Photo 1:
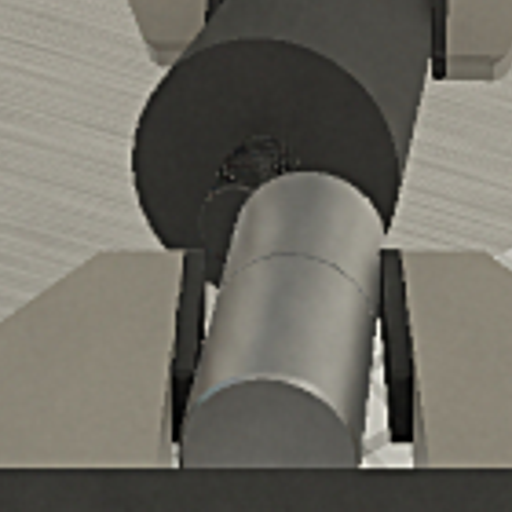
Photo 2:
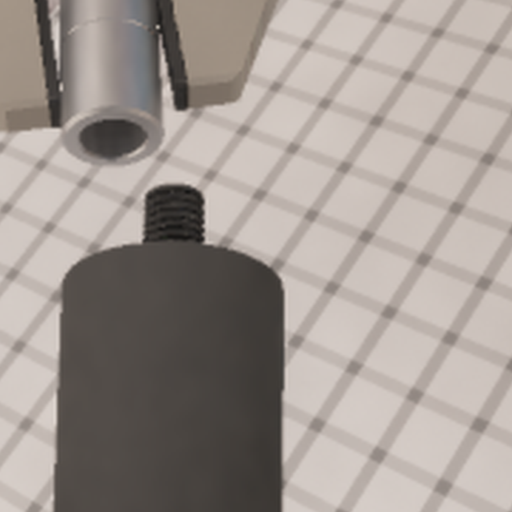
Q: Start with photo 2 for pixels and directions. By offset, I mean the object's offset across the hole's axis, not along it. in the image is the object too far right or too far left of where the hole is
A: too far right
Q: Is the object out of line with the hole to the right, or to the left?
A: right
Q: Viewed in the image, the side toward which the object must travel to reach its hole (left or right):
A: Left
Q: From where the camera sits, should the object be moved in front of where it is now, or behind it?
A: in front
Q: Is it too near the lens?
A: No
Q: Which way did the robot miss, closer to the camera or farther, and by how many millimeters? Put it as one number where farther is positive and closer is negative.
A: +2 mm
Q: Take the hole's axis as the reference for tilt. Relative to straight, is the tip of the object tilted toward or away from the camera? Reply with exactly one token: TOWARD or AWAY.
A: TOWARD
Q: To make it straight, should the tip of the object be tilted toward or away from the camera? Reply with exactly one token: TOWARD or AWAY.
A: AWAY
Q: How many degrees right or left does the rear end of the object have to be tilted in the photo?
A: 4° right.
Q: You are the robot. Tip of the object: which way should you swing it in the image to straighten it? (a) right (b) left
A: b
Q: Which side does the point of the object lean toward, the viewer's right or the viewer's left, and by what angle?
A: The viewer's right, 4°
